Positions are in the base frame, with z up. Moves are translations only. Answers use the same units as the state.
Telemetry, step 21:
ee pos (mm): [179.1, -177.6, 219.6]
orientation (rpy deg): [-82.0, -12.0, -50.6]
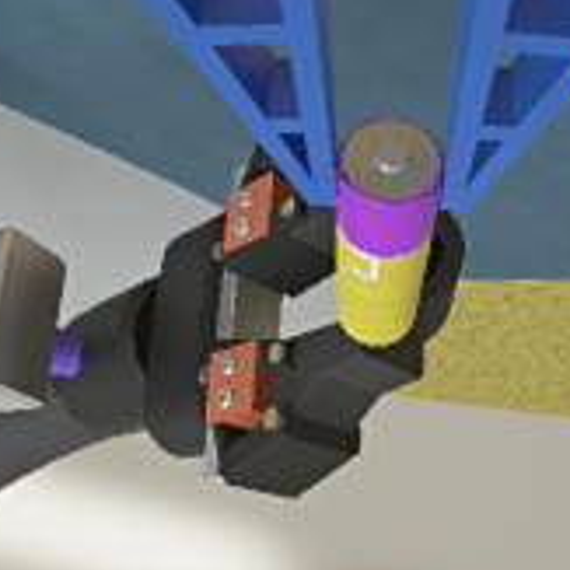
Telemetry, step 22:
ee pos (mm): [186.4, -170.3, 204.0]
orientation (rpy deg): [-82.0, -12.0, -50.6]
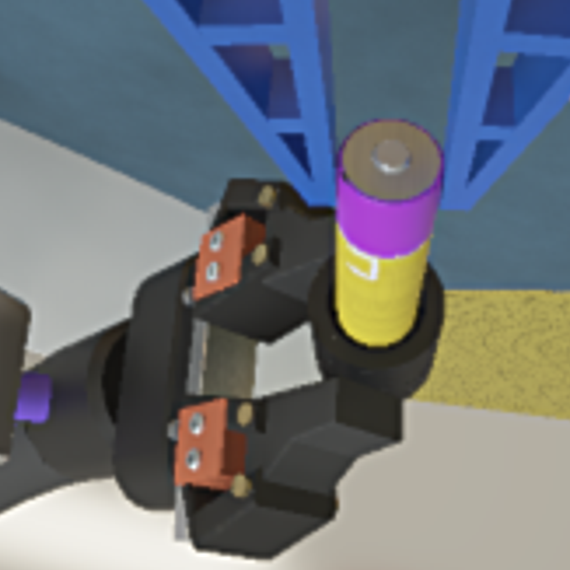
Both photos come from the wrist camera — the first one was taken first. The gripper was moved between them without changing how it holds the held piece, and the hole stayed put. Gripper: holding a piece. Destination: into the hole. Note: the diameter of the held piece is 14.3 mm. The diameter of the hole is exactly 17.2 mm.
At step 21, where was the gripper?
[179.1, -177.6, 219.6]
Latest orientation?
[-82.0, -12.0, -50.6]
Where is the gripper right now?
[186.4, -170.3, 204.0]
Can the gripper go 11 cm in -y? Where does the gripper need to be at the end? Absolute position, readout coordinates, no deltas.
[186.4, -280.3, 204.0]
